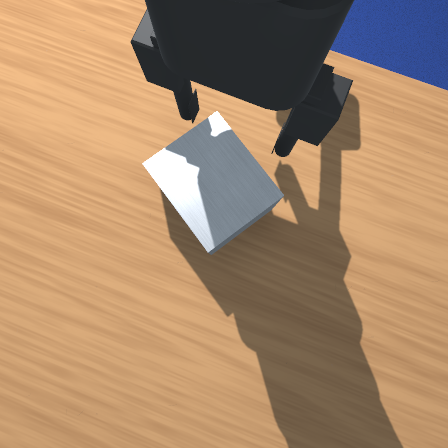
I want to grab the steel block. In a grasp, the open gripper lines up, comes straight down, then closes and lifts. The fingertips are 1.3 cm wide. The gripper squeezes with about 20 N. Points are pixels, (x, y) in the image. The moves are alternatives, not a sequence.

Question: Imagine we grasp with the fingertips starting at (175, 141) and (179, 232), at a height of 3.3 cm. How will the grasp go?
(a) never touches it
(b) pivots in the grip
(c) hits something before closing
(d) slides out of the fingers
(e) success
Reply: d

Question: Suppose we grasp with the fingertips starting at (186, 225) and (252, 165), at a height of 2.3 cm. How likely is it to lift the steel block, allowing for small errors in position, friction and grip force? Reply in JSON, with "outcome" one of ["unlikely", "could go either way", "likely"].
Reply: {"outcome": "could go either way"}
